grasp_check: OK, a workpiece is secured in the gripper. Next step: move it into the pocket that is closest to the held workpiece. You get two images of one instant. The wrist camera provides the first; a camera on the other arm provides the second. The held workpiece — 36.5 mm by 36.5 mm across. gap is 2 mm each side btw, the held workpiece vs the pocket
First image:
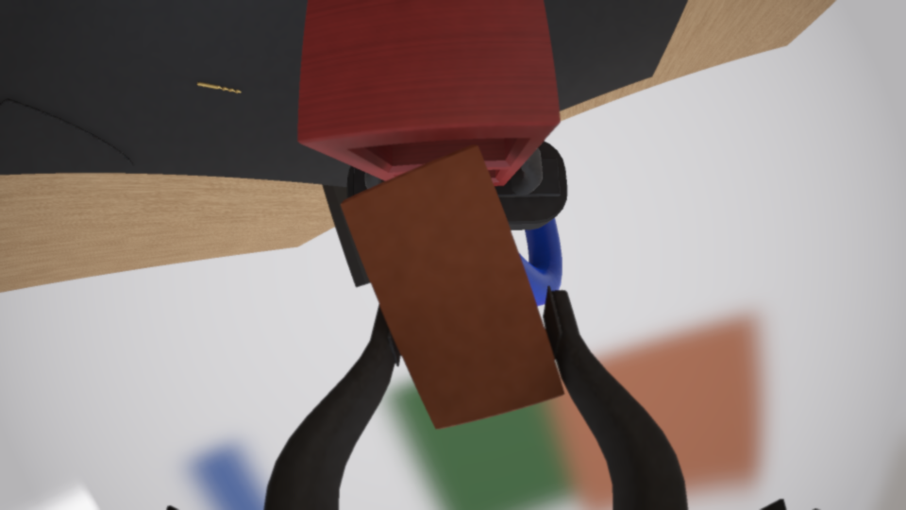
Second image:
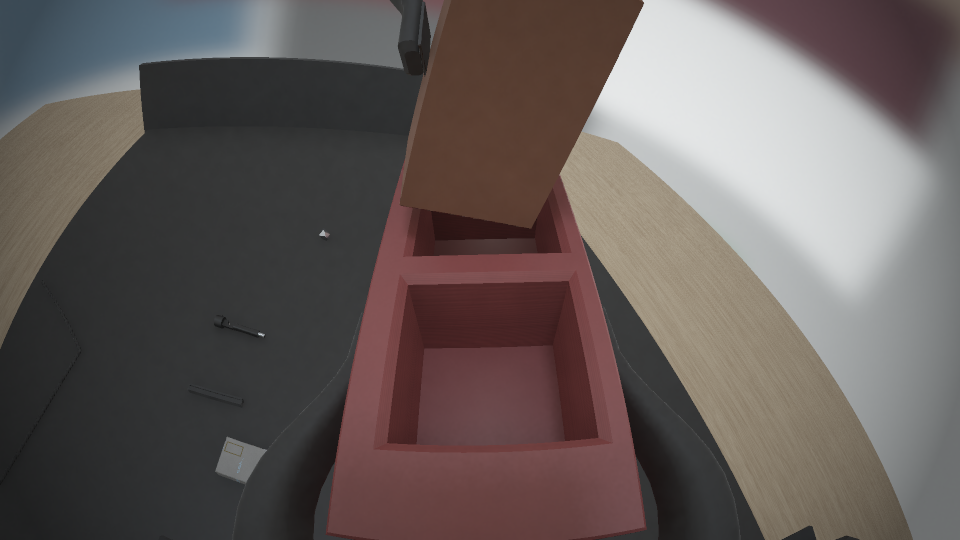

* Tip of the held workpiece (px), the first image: [421, 178]
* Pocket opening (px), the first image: [443, 157]
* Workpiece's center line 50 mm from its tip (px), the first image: [482, 337]
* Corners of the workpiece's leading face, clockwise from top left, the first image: [343, 200], [473, 144], [480, 163], [386, 202]
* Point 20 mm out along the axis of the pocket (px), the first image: [446, 224]
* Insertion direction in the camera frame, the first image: [-0.04, -0.99, -0.10]
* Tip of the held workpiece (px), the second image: [463, 180]
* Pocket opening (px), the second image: [485, 203]
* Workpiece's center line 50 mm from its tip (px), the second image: [520, 21]
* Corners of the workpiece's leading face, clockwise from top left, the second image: [409, 142], [508, 163], [526, 228], [402, 206]
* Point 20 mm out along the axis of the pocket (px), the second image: [484, 145]
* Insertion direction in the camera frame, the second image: [0.04, 0.69, 0.73]
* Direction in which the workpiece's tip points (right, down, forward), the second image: [-0.28, 0.65, 0.70]
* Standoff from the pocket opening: 0.63 cm
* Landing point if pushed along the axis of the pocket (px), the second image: [464, 197]
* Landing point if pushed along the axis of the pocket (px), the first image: [420, 156]
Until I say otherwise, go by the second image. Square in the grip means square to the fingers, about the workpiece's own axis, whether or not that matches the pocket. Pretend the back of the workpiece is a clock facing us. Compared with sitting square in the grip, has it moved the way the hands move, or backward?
It has moved backward, 5°.
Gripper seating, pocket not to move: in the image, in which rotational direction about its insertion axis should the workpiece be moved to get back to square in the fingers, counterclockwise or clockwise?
Clockwise
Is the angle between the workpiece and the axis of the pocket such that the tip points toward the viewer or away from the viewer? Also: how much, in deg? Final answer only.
Away, 1°
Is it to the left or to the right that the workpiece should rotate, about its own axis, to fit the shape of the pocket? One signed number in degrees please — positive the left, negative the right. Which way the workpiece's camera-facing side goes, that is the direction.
5
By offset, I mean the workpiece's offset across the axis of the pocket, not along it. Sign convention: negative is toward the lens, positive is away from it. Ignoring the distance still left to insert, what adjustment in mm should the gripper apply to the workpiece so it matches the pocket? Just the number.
-3.8
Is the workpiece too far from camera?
Yes
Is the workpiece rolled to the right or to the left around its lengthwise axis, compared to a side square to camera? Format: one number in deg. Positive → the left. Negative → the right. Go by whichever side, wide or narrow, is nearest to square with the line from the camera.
-14
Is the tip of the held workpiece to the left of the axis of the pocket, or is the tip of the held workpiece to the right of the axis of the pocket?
Left
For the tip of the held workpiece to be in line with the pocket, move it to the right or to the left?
Right
